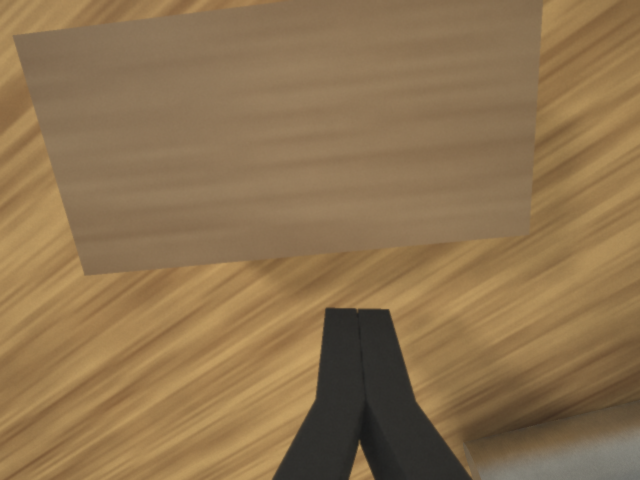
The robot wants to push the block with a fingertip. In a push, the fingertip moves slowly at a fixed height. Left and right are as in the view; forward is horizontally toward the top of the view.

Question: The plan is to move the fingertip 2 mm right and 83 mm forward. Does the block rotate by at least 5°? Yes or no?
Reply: Yes
